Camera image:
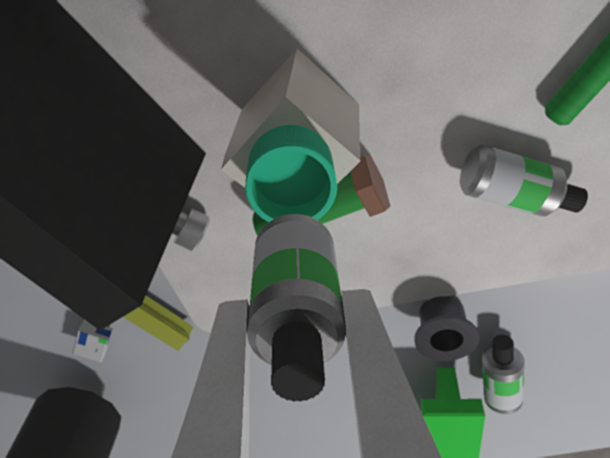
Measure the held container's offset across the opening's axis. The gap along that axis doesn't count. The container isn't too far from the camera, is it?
Yes, it is.
